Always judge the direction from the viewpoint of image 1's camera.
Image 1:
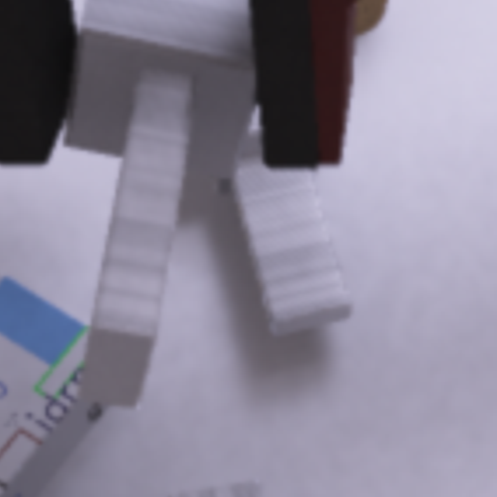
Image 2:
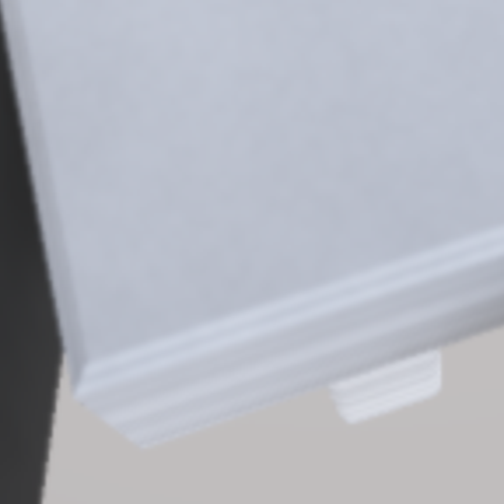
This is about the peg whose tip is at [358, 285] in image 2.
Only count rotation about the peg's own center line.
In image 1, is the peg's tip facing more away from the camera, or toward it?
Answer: Toward
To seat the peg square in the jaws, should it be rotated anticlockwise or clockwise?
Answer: Anticlockwise
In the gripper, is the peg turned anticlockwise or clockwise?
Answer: Clockwise
